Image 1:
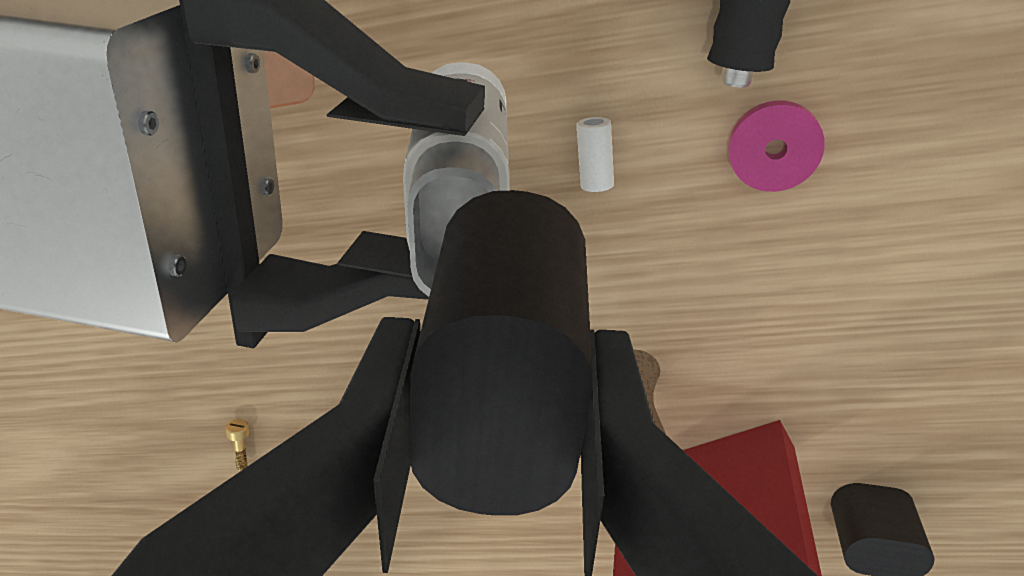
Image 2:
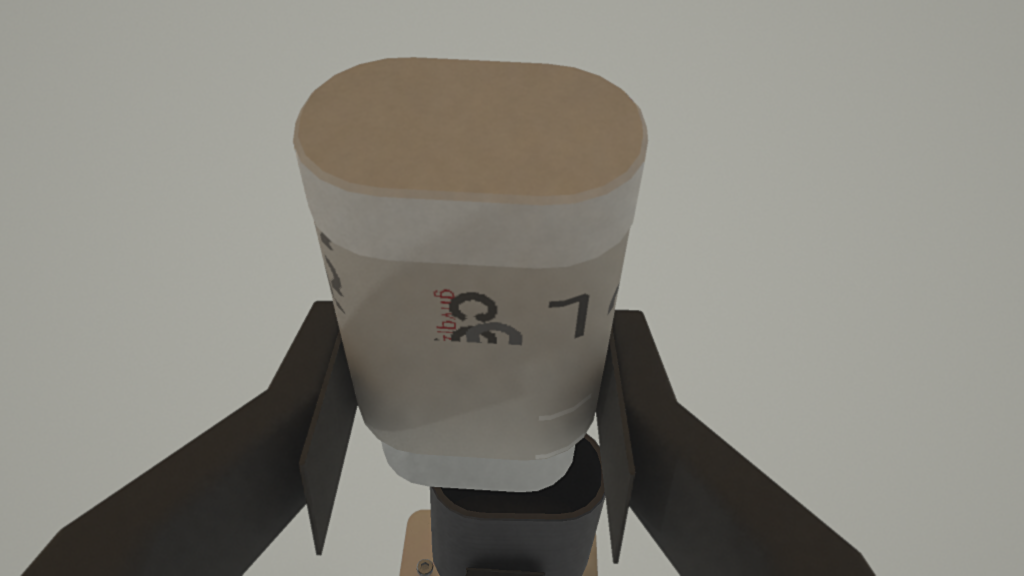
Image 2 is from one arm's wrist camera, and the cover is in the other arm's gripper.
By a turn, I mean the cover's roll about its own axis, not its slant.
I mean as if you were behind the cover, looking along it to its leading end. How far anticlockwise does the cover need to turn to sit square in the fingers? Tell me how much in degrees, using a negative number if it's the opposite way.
3
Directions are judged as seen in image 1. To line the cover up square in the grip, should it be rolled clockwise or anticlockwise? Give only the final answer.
Anticlockwise
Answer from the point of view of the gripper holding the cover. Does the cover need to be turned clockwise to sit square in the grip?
No
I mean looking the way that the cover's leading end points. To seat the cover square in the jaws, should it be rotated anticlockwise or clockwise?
Anticlockwise
